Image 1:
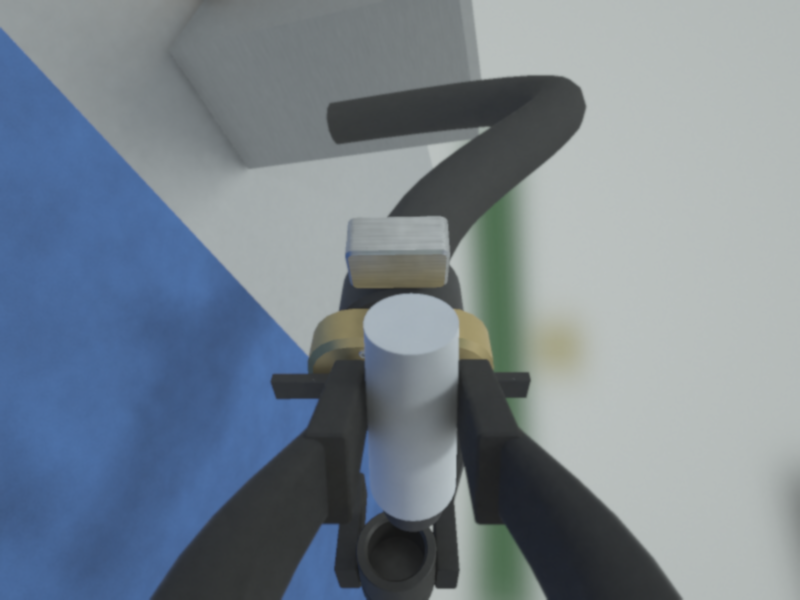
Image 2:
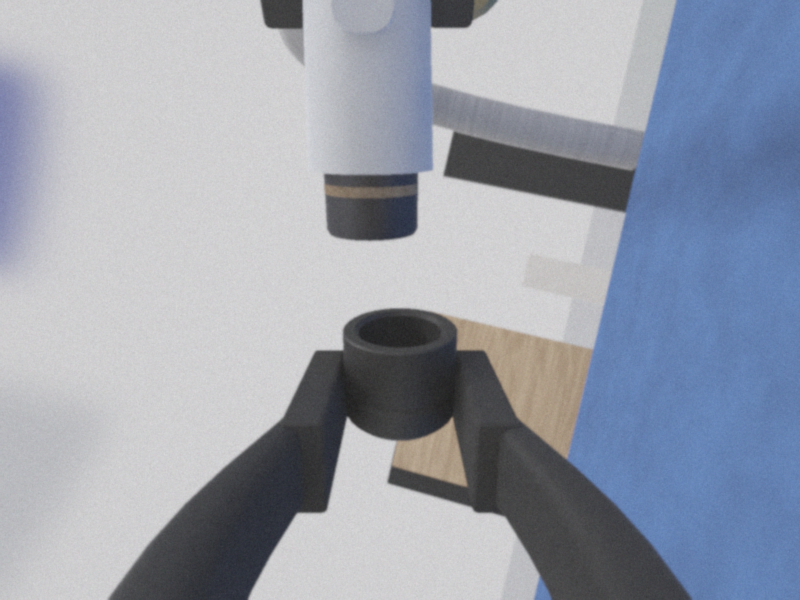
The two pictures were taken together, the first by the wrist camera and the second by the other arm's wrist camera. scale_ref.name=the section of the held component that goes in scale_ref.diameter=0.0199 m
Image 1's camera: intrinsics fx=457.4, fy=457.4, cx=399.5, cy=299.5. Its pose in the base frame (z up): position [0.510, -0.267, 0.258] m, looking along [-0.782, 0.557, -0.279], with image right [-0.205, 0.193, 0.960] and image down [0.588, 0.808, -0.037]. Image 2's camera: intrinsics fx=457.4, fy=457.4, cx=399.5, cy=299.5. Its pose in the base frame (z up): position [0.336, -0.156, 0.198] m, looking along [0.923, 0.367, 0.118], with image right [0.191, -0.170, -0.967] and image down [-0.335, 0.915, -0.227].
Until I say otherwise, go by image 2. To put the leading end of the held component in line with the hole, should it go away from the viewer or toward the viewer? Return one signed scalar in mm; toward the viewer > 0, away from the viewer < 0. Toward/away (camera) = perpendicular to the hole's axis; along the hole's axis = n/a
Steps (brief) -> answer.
Image 2: leading end at (372, 231), hole at (399, 327)
Image 1: leading end at (412, 502), hole at (396, 547)
Let g be the gap along the axis, d the offset away from image 2's camera, and s the offset to the right in image 2
s ≈ -6.1 mm
In image 2 it looks 21.0 mm out along the axis: 0.92 g + 0.4 d + 0.01 s = 21.0
In image 1 it looks 12.4 mm out along the axis: 0.42 g - 0.91 d + 0.05 s = 12.4
Solving: g = 24.1 mm, d = -2.8 mm
Final answer: -2.8
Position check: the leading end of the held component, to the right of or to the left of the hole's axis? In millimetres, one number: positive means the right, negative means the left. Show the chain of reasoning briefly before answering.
Leading end at (372, 231), hole at (399, 327)
Gap along the axis ≈ 24.2 mm
Pushed straight in, it lands at (374, 332)
Its miss has a component of 25.3 px to the left
Scale that way ≈ 4.16 px/mm
Offset = 25.3 / 4.16 = 6.1 mm
Final answer: -6.1
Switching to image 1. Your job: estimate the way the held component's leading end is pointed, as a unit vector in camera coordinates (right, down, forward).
[0.02, 0.80, 0.60]
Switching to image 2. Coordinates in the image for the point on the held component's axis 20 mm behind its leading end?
(370, 135)
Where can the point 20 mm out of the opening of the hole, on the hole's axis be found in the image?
(399, 247)
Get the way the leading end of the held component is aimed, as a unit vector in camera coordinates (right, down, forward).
[0.00, 0.94, 0.34]
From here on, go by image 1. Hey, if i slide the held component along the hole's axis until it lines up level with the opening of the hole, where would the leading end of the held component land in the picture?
(413, 538)
